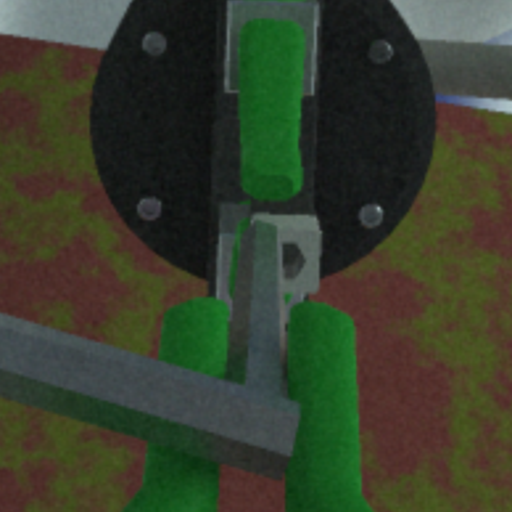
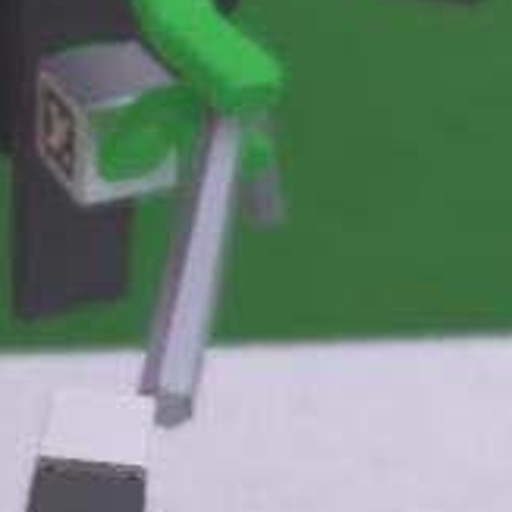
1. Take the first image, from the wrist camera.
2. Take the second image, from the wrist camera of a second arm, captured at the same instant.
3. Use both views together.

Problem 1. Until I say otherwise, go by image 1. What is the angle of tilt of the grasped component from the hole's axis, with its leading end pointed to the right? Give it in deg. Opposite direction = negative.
1
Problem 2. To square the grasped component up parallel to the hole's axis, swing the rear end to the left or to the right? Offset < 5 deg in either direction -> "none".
none
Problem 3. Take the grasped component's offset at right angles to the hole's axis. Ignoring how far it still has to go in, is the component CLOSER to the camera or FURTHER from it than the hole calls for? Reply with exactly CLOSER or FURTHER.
CLOSER
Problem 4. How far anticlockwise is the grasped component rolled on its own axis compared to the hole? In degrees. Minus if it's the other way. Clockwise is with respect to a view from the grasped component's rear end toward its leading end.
-14
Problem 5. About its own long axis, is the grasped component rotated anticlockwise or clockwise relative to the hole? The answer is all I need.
Clockwise
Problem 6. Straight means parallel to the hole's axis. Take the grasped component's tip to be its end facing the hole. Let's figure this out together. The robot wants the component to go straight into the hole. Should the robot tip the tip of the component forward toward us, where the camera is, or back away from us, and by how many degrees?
Forward toward us, 5 degrees.
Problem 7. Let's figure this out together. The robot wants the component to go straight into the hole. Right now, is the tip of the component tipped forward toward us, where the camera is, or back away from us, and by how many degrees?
Back away from us, 5 degrees.
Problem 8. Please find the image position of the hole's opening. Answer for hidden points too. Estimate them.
(285, 261)
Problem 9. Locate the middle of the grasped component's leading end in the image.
(261, 239)
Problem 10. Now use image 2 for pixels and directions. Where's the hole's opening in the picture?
(100, 435)
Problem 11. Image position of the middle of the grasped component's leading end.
(163, 410)
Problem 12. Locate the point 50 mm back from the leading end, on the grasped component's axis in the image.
(222, 140)
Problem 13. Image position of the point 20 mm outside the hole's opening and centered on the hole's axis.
(122, 290)
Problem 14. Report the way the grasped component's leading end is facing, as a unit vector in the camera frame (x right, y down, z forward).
[-0.18, 0.49, -0.85]
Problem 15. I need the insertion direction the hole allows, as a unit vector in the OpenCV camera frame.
[-0.11, 0.53, -0.84]
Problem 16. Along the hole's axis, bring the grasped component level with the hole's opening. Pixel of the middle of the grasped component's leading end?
(157, 472)
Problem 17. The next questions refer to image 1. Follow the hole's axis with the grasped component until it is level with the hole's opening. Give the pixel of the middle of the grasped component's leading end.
(260, 224)
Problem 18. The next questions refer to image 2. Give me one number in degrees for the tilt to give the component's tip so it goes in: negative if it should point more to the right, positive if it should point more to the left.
-4°
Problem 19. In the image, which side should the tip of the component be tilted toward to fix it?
Right
